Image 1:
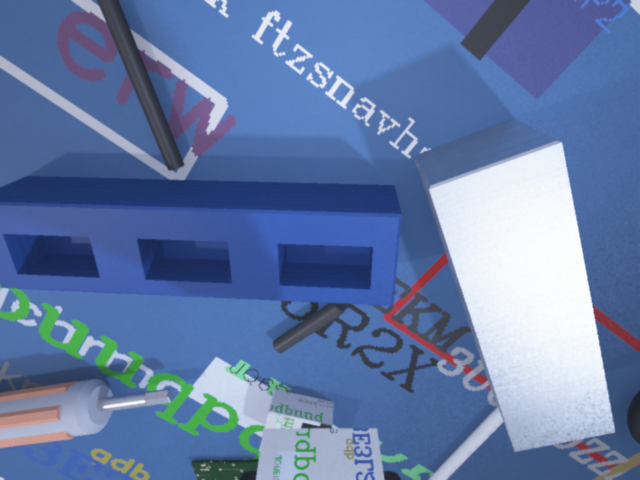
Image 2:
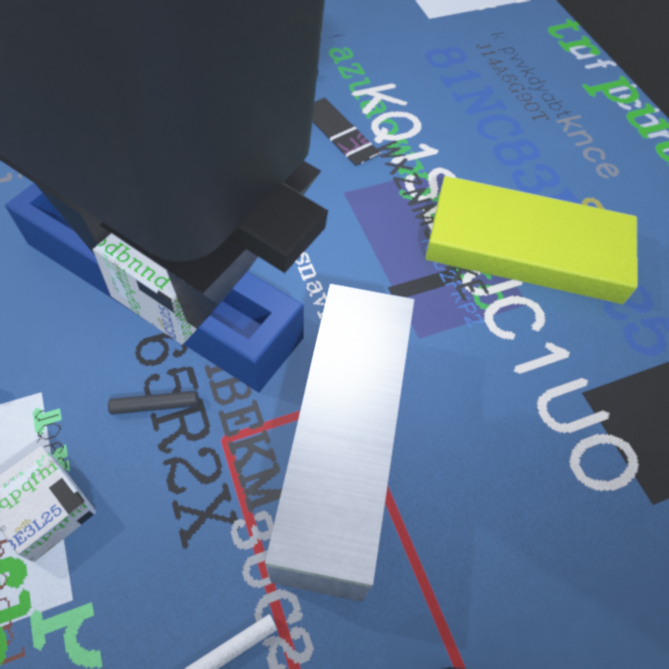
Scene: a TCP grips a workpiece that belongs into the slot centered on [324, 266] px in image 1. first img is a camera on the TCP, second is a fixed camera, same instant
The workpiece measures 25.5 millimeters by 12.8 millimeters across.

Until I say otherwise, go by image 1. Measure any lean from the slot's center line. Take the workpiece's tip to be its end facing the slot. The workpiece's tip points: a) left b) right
a
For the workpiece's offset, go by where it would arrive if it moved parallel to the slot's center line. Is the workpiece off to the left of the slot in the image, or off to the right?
It's off to the right.
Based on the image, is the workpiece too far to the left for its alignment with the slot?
No
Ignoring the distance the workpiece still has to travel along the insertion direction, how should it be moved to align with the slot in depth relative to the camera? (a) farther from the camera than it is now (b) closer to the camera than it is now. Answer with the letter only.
b
